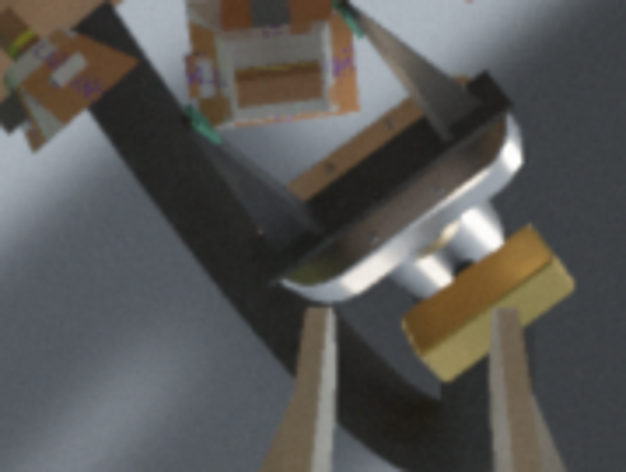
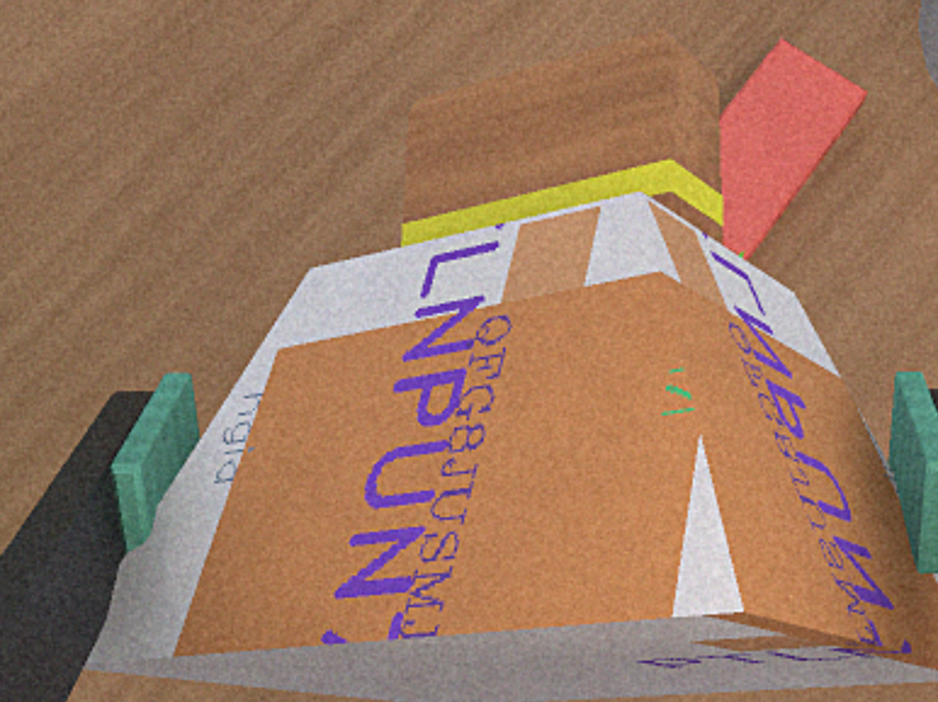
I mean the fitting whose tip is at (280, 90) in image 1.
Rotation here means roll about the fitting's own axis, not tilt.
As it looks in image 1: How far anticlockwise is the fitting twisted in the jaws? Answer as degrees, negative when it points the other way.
-31
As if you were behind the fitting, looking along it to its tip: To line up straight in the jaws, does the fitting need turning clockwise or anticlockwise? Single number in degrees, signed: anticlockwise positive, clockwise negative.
-31
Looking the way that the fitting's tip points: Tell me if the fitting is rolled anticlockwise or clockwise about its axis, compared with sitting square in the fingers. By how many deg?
anticlockwise, 31°
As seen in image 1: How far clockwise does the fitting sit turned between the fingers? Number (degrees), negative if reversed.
+31
